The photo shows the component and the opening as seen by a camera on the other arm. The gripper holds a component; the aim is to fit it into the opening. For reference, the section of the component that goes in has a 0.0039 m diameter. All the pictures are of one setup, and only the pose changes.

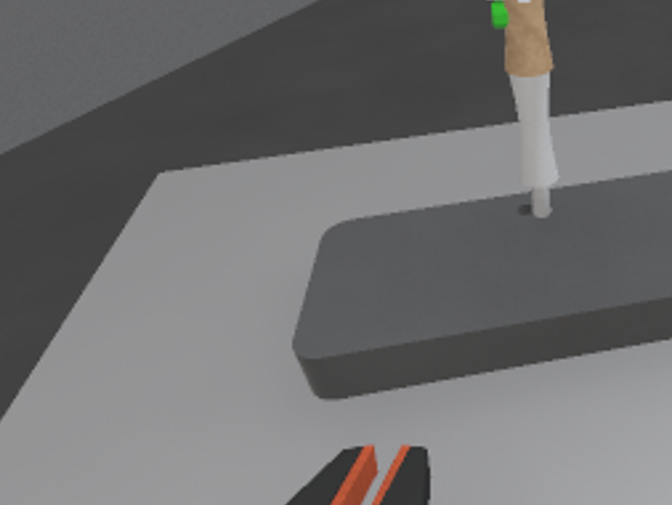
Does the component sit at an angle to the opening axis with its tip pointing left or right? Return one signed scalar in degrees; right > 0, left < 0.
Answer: -4

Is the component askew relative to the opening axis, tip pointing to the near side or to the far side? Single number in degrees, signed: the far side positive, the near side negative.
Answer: -1

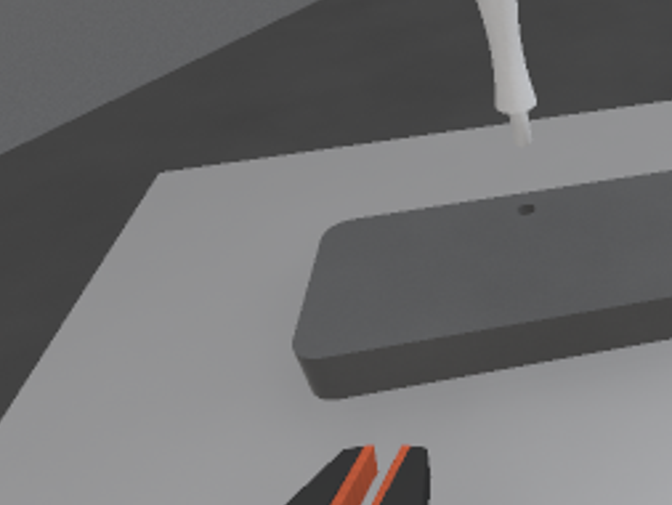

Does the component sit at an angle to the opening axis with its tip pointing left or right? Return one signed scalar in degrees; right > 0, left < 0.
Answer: 0

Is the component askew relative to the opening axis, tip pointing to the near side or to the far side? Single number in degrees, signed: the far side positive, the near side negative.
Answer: 0

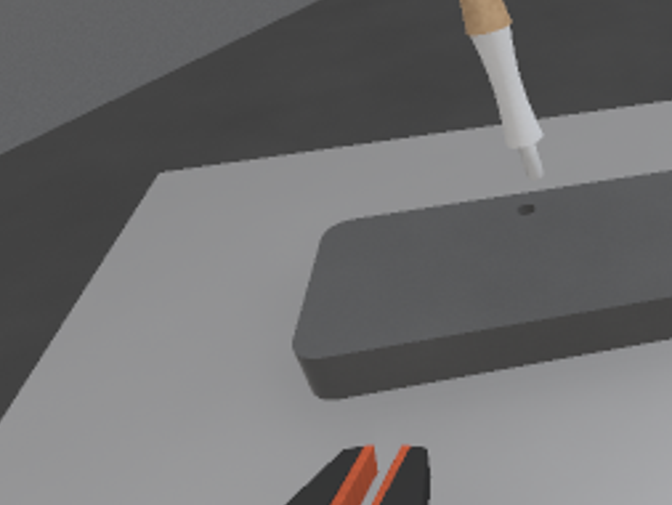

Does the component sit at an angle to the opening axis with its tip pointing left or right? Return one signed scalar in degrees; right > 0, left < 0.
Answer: 7

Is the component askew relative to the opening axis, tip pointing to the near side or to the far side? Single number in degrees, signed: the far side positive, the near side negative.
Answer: -8

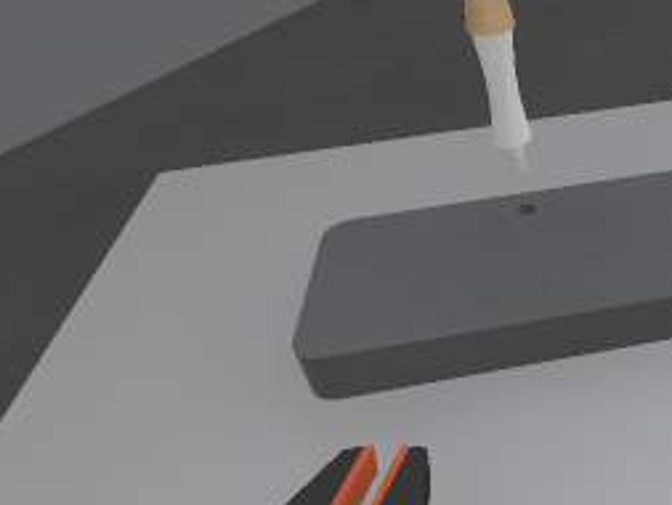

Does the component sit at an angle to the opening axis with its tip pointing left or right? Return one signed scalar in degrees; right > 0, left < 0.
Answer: 0

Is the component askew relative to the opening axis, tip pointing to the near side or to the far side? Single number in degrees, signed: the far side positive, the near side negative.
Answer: 0

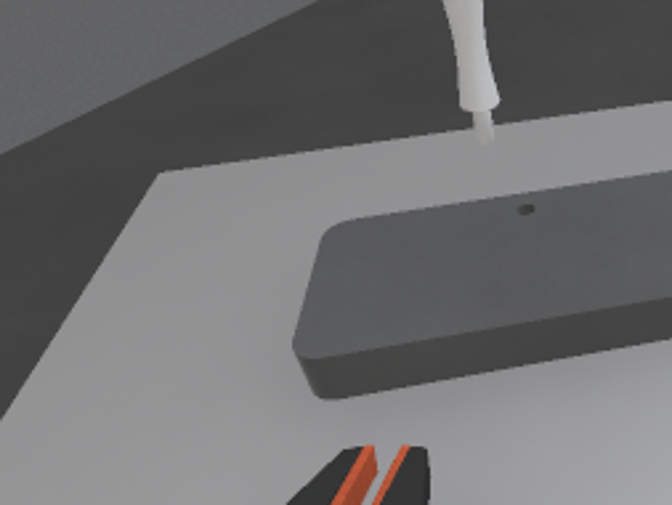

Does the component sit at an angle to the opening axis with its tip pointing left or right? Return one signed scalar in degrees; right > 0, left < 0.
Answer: -2

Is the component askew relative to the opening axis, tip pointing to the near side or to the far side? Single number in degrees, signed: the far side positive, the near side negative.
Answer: 1

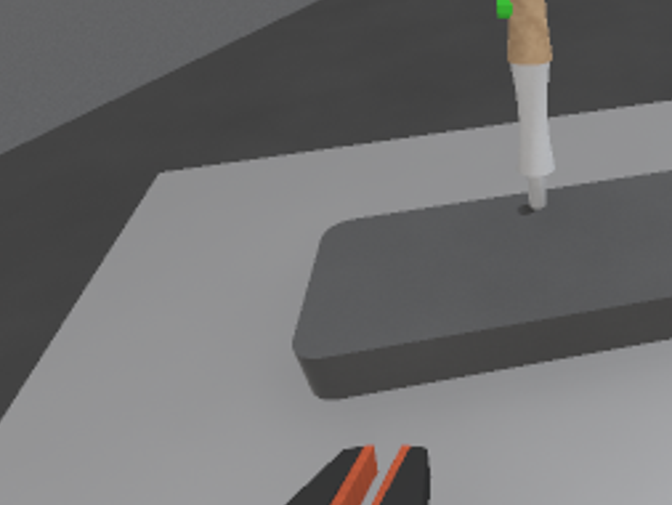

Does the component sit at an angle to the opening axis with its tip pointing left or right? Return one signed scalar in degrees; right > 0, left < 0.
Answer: -6

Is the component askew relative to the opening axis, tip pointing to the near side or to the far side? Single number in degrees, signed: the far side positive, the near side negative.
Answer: -6

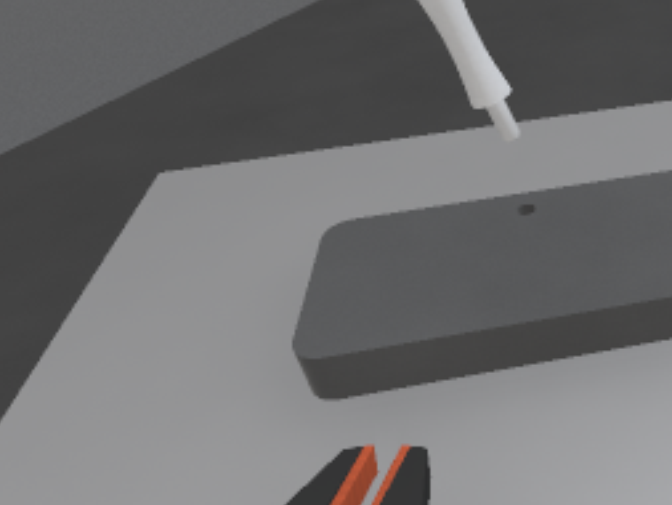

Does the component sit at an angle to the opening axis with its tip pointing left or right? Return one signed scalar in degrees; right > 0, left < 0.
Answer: 15

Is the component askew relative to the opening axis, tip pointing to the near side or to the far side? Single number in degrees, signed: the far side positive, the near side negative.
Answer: -5

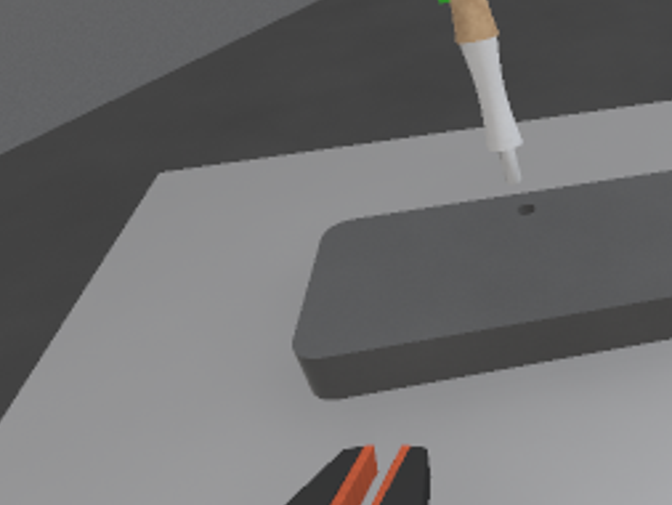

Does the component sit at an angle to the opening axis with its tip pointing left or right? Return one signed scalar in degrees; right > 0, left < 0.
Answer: 3

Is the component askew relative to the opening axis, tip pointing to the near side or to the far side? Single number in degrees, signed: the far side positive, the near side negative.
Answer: -12
